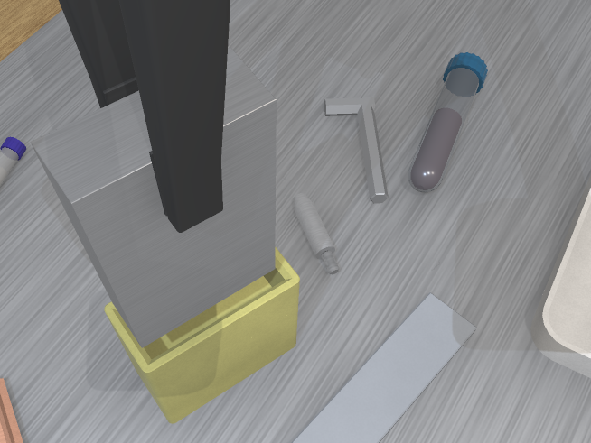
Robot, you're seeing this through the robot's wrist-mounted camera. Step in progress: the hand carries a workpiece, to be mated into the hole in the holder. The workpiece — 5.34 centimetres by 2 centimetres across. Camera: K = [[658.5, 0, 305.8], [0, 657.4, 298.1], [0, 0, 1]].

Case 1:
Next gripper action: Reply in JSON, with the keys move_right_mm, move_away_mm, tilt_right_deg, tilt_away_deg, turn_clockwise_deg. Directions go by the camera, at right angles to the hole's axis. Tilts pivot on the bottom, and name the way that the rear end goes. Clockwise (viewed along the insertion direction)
{"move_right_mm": 2.3, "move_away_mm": -0.2, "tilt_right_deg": 0, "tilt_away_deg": 2, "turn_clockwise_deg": 0}
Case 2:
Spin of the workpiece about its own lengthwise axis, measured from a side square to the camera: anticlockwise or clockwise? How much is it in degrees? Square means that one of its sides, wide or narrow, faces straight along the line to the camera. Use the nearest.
20° anticlockwise
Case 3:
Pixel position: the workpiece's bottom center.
(195, 285)
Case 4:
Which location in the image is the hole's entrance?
(203, 292)
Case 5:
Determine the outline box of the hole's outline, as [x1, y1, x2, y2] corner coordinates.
[119, 234, 285, 357]
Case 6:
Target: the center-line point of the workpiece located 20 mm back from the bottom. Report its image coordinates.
(188, 257)
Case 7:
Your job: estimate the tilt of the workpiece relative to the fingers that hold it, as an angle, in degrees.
2
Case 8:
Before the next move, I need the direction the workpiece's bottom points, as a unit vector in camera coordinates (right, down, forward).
[-0.05, 0.43, 0.90]
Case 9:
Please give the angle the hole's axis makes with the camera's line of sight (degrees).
29
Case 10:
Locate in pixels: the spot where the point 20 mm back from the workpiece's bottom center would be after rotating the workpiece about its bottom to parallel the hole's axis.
(188, 256)
